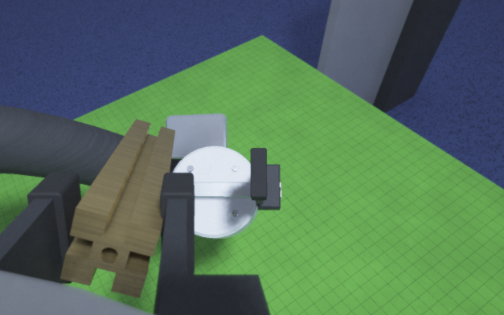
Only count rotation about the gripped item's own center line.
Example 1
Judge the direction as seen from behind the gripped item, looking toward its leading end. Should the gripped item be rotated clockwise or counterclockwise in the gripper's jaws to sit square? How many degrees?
17° counterclockwise

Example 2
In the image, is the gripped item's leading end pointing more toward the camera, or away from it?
away
